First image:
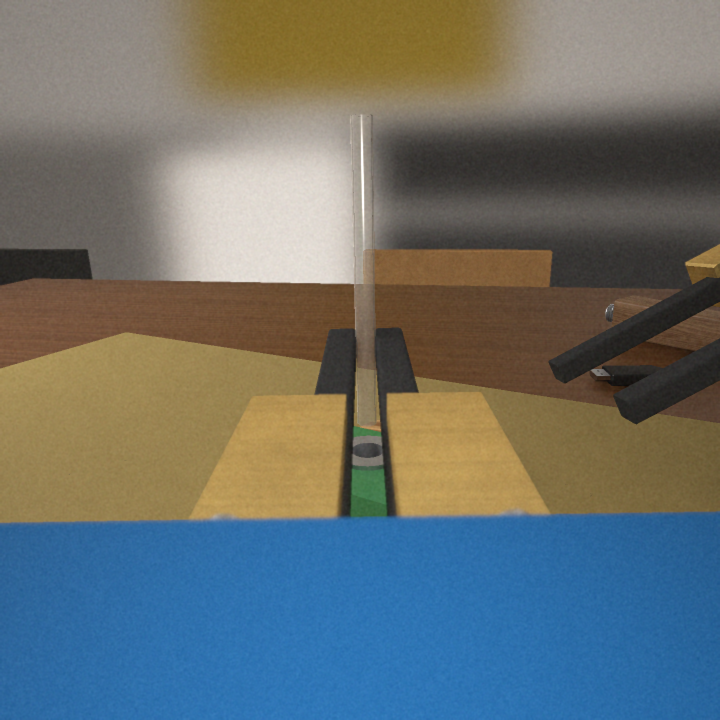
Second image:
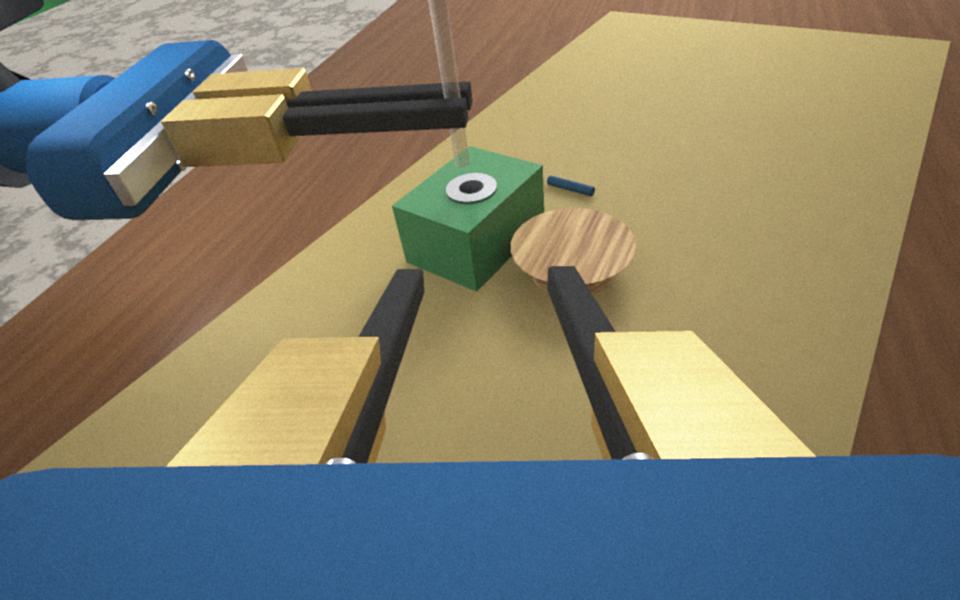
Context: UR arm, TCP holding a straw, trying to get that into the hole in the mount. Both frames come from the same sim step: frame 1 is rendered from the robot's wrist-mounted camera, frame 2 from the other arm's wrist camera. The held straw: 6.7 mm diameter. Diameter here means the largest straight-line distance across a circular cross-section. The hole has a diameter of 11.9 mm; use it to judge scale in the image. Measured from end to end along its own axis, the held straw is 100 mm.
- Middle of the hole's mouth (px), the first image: x=367, y=450
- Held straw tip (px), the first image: x=367, y=422
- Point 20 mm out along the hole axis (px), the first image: x=366, y=399
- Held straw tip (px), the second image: x=462, y=163
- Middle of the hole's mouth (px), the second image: x=471, y=186
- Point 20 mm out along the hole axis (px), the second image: x=465, y=148
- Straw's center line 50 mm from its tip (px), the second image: x=445, y=51
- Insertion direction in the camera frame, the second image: [0.11, 0.72, 0.69]
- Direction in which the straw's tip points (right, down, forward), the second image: [0.11, 0.72, 0.68]
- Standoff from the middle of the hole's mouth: 12 mm
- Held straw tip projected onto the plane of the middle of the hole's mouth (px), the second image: x=465, y=186
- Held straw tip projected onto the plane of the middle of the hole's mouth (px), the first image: x=367, y=453
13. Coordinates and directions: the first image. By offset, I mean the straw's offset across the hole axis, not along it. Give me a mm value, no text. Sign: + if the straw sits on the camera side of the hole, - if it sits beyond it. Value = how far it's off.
3
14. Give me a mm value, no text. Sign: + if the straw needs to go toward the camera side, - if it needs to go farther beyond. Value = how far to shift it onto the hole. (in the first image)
-3
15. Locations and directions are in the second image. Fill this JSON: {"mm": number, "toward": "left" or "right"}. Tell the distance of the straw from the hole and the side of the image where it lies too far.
{"mm": 2, "toward": "left"}
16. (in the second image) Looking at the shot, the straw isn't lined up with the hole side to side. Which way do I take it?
Right
